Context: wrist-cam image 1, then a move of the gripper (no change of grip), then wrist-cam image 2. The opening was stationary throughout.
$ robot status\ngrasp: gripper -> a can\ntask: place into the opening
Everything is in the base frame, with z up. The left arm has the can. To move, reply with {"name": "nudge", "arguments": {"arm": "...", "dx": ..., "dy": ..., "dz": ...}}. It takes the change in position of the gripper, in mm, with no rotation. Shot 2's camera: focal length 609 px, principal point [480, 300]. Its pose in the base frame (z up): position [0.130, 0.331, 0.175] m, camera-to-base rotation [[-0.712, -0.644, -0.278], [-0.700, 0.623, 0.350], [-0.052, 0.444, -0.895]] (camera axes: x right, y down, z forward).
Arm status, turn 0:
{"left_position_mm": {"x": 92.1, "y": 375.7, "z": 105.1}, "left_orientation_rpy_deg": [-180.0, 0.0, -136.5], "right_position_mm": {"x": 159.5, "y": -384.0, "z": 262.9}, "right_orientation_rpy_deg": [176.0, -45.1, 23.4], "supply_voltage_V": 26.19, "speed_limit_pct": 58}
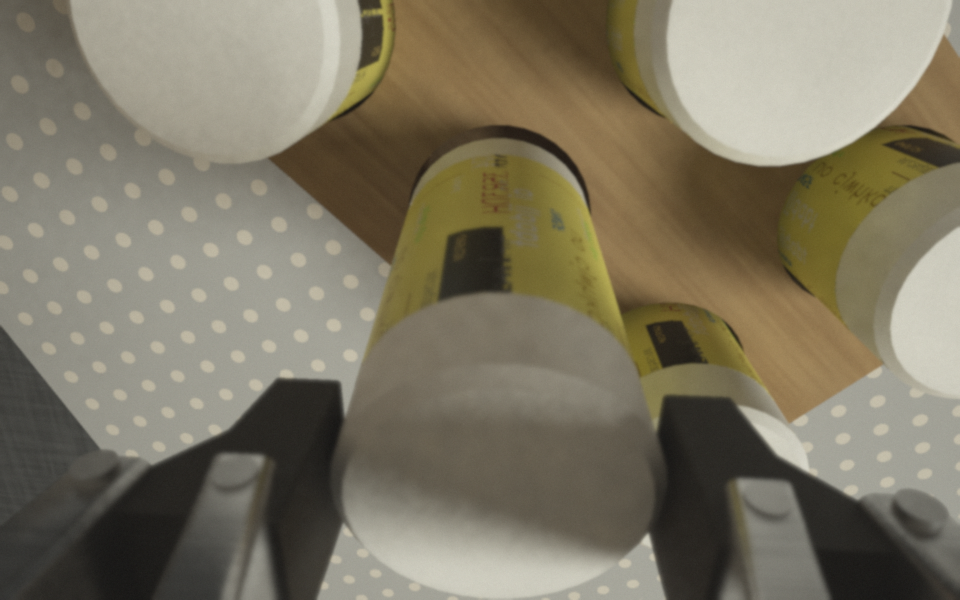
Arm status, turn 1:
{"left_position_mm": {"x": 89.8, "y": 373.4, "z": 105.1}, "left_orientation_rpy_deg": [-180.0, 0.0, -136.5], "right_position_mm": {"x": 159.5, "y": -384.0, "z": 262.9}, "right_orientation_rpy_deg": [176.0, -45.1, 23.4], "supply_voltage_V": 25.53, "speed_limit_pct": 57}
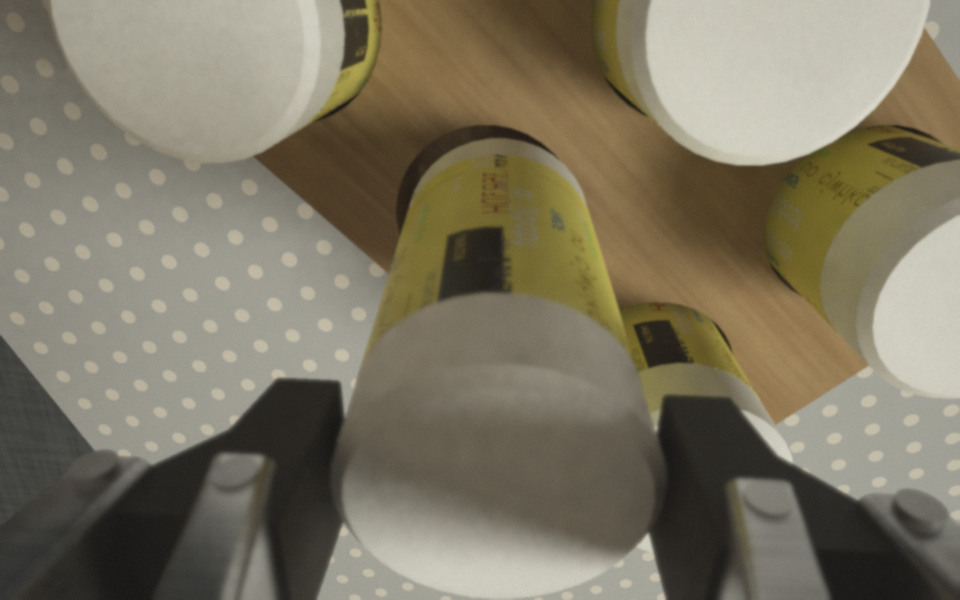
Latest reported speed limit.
57%
